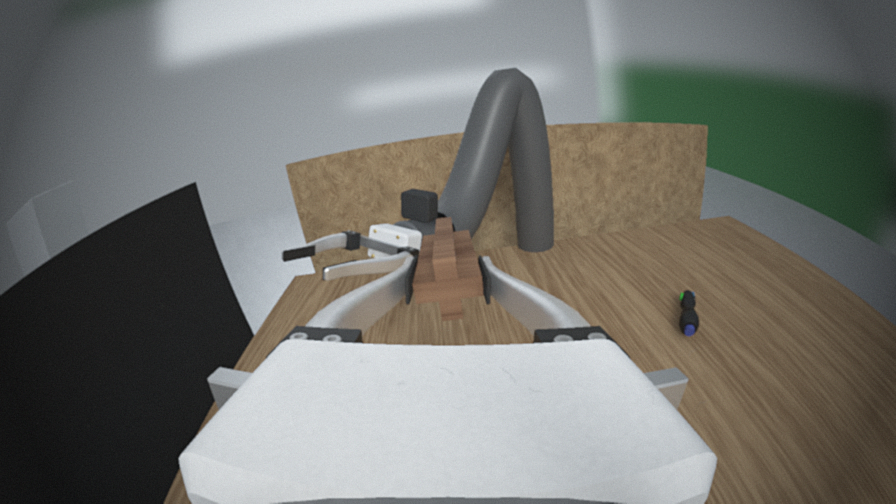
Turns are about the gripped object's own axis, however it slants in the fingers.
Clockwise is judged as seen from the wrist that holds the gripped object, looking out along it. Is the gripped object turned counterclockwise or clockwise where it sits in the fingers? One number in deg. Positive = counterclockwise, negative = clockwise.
7
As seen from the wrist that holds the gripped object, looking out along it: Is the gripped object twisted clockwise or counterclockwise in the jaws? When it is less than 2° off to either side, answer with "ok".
Counterclockwise
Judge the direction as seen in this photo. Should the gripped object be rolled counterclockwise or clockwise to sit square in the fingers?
Clockwise
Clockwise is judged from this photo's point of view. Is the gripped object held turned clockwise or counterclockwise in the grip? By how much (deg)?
7° counterclockwise
